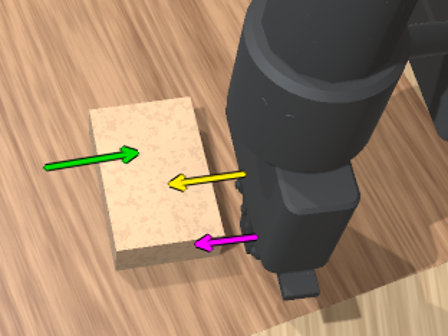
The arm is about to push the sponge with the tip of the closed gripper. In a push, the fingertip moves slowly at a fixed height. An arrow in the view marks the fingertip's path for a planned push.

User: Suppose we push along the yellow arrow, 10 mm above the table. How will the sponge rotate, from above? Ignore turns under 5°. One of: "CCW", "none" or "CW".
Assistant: none
